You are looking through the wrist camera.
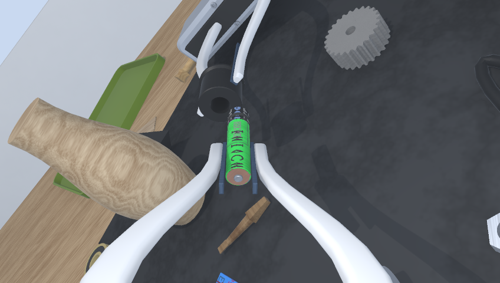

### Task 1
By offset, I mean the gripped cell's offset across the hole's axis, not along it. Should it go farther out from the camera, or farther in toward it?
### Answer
Farther out from the camera, 10.3 mm.
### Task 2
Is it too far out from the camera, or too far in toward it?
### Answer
Too far in toward the camera, 10.3 mm.
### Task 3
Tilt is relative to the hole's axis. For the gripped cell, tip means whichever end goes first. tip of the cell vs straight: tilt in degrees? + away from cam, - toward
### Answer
+2°
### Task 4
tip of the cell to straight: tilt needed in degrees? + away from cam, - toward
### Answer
-2°
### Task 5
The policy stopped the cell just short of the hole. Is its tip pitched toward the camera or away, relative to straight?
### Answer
Its tip is pitched away from the camera.
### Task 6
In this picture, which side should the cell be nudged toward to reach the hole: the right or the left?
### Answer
It should be nudged toward the left.
